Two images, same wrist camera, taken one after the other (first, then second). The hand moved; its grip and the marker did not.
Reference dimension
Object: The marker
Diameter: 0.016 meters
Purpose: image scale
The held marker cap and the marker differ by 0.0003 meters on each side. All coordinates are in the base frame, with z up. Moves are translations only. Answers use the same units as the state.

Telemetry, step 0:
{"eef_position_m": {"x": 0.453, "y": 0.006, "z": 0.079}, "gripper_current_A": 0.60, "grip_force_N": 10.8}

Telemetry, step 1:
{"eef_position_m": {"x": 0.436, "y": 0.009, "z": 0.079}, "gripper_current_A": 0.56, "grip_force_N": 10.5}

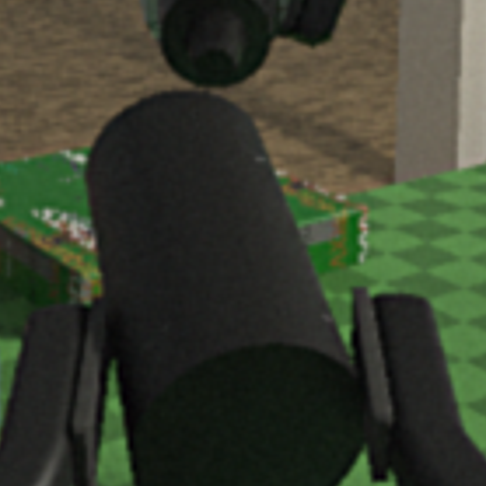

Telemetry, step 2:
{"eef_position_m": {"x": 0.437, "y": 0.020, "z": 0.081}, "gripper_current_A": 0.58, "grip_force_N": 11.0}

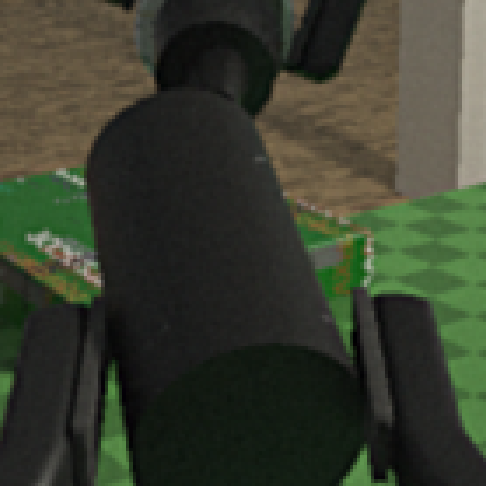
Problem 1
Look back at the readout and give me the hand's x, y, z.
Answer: {"x": 0.437, "y": 0.020, "z": 0.081}

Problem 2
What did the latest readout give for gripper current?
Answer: 0.58 A

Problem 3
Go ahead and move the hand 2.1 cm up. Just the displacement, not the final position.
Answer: {"x": 0.000, "y": 0.000, "z": 0.021}

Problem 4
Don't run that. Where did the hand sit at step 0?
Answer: {"x": 0.453, "y": 0.006, "z": 0.079}
